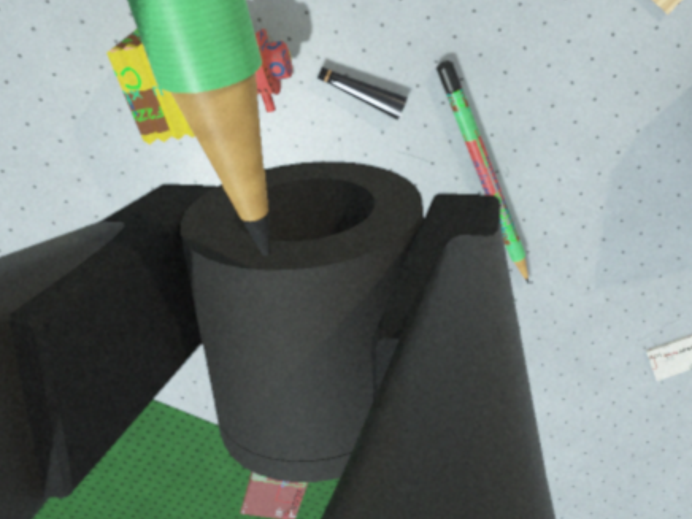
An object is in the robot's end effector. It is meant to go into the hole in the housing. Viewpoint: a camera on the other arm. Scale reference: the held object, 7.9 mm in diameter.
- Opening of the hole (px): [306, 207]
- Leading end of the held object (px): [266, 253]
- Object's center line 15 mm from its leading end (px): [222, 109]
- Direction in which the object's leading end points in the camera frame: [0.06, 0.85, 0.53]
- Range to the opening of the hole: 8.2 cm
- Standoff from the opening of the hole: 3.0 mm
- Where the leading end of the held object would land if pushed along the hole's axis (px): [270, 280]

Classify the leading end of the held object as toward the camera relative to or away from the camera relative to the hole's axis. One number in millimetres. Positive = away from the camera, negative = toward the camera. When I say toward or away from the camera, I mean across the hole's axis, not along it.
-14.4

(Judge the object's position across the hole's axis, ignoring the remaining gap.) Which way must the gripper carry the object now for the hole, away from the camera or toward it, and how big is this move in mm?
Away from the camera, 14.4 mm.

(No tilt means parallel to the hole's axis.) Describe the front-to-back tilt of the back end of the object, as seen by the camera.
Leaning toward the camera

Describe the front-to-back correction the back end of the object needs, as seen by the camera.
Leaning away from the camera

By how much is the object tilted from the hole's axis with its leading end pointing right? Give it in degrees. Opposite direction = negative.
+7
